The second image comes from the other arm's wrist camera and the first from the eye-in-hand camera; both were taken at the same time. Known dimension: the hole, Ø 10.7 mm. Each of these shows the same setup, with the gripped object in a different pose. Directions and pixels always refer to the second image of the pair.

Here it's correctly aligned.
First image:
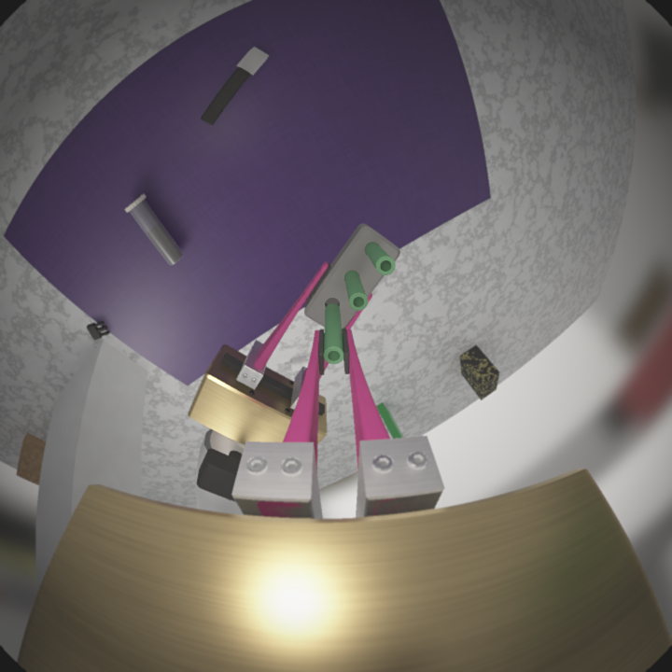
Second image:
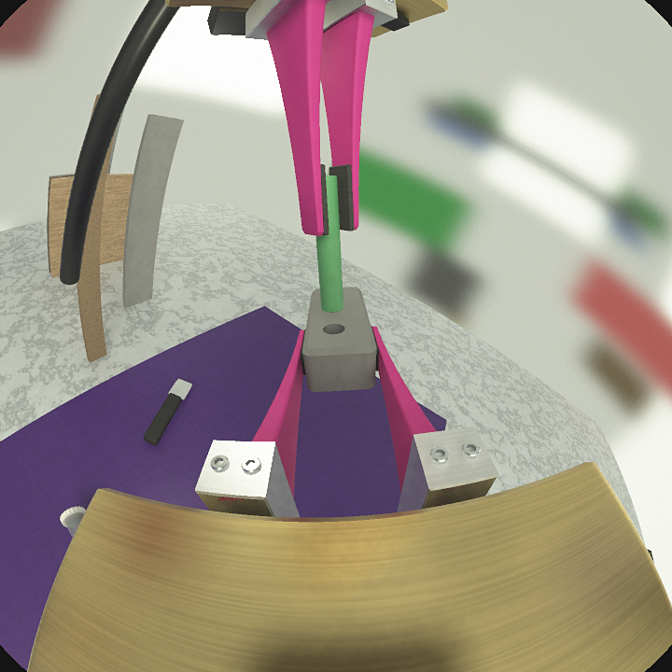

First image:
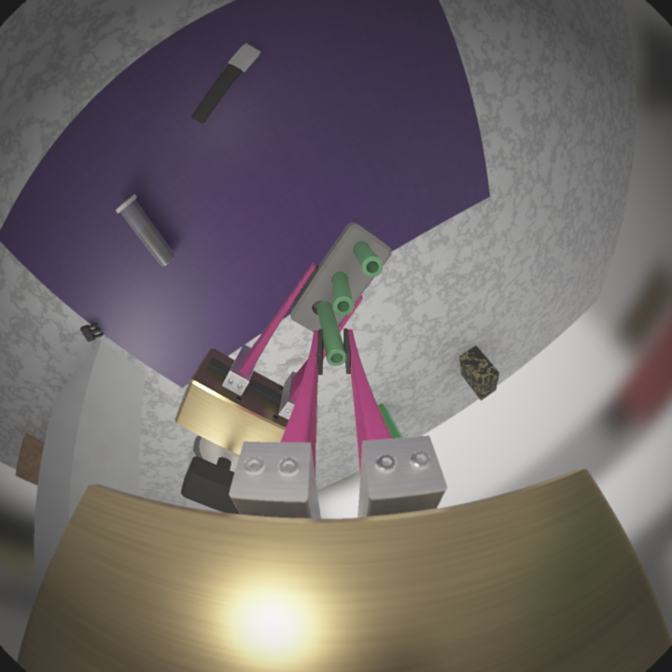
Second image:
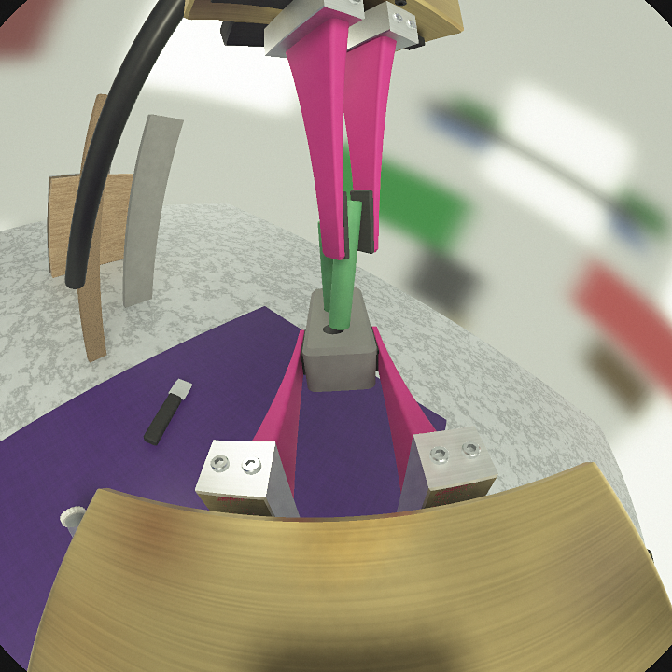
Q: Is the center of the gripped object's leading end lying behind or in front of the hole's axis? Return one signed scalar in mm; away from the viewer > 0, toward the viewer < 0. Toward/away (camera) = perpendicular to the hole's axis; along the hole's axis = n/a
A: 2

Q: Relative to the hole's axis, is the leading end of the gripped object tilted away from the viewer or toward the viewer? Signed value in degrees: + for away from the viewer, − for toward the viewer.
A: -1

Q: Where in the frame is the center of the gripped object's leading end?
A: (339, 325)

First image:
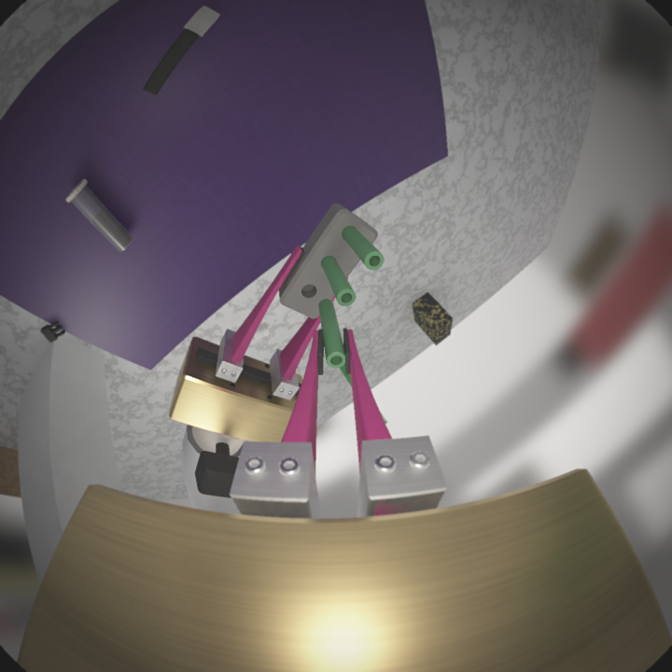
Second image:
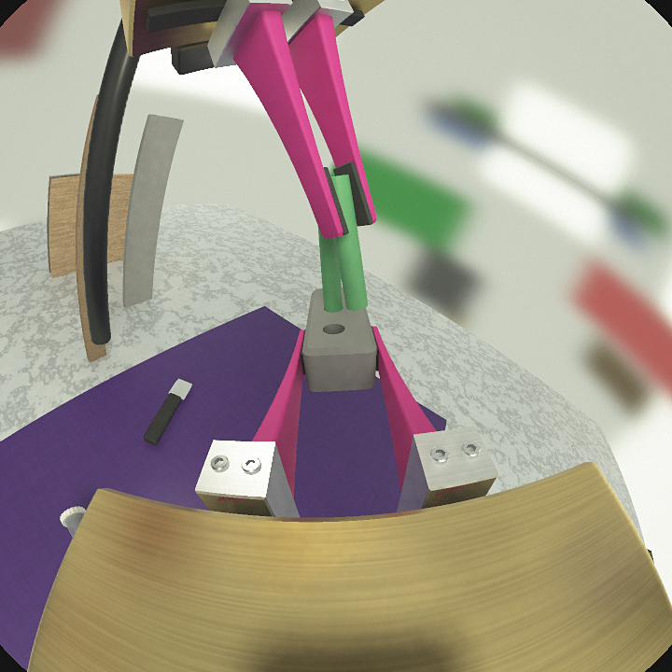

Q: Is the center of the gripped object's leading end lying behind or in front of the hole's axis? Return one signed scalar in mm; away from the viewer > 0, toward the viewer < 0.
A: 1

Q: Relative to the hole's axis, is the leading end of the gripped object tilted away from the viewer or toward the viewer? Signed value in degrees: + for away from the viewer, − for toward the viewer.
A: 1

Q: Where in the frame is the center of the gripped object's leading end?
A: (356, 305)

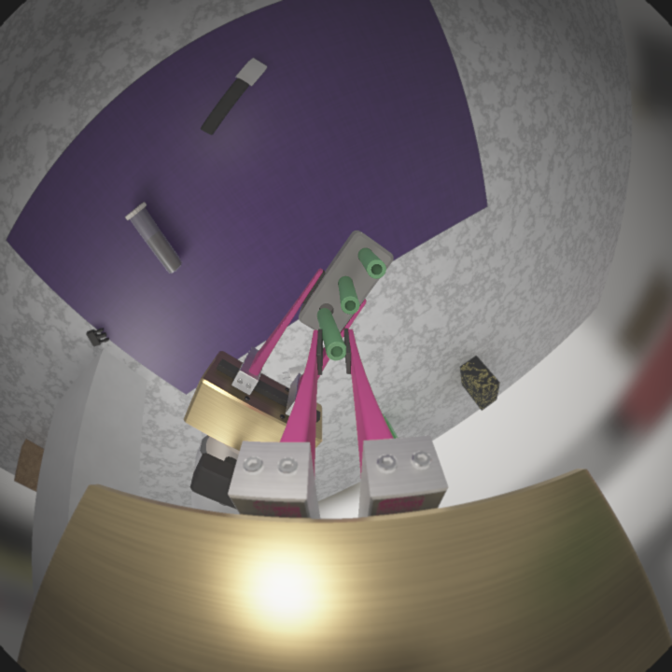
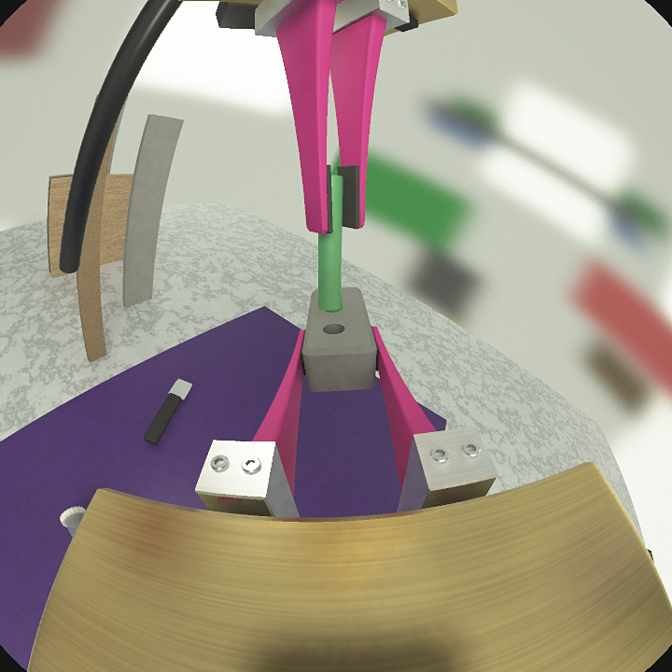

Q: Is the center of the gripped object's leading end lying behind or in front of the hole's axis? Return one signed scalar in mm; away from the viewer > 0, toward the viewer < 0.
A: 0

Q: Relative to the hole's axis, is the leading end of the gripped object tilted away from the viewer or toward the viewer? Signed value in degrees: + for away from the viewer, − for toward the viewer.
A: -6

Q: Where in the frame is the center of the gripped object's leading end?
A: (329, 306)
